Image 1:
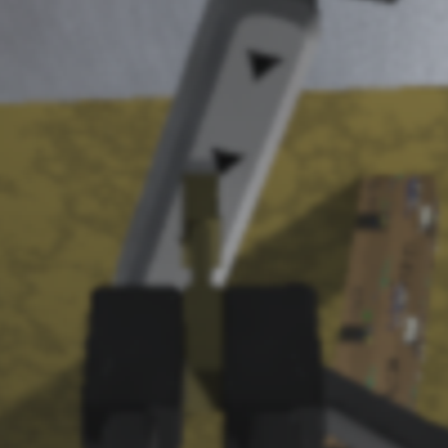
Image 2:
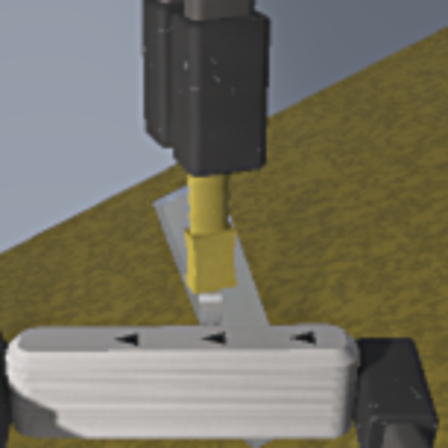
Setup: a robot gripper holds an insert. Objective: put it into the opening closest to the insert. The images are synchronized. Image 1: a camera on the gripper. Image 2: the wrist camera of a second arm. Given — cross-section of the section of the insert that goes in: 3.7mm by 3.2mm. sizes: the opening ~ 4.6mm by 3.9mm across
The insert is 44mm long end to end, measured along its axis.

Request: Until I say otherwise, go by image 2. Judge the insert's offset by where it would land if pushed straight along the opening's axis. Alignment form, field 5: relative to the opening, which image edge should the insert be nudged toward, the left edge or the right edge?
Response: Right edge
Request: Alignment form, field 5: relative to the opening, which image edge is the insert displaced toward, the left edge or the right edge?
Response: Left edge
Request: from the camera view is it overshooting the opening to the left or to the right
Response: to the left
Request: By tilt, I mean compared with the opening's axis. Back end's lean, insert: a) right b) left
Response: b
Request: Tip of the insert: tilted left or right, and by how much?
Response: Right by 2°
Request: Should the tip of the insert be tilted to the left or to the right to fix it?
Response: The tip should be tilted to the left.
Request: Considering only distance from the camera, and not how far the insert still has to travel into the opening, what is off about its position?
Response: It is too far from the camera
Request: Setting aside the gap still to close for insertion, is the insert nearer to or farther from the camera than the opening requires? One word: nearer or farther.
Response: farther
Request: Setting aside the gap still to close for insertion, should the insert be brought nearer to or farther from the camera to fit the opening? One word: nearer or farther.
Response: nearer
